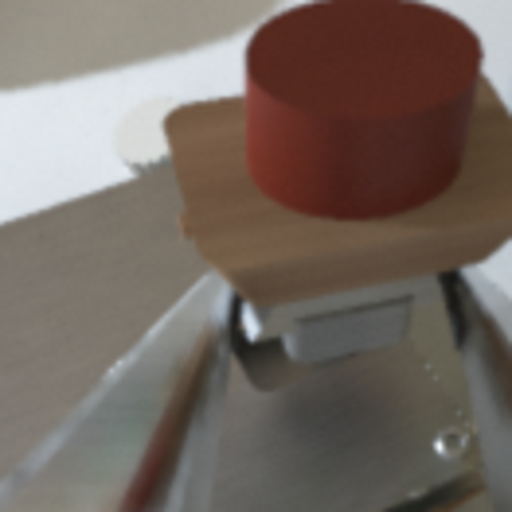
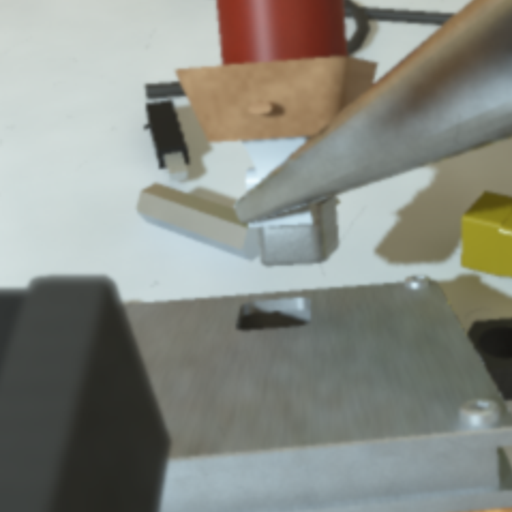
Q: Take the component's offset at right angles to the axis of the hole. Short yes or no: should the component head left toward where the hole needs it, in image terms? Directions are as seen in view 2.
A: Yes
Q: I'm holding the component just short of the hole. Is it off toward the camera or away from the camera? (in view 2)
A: It's off away from the camera.
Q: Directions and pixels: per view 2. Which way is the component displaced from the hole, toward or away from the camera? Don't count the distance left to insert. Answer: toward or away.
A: away
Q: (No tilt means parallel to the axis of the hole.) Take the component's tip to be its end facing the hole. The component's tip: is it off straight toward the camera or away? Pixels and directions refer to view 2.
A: Toward, by 3°.
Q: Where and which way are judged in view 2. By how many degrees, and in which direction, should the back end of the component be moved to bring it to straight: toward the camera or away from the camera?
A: 3°, toward the camera
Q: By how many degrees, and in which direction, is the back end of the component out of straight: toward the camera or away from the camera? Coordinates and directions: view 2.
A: 3°, away from the camera
